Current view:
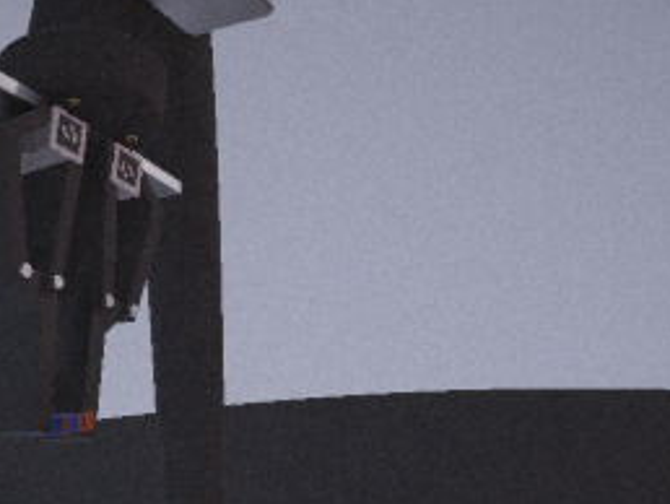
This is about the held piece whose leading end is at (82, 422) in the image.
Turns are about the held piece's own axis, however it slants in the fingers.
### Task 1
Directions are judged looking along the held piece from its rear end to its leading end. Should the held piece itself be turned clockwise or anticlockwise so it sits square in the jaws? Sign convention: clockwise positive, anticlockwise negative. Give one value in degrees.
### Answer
-14
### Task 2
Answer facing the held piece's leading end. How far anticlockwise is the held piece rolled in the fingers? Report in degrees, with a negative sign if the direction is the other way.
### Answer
+14
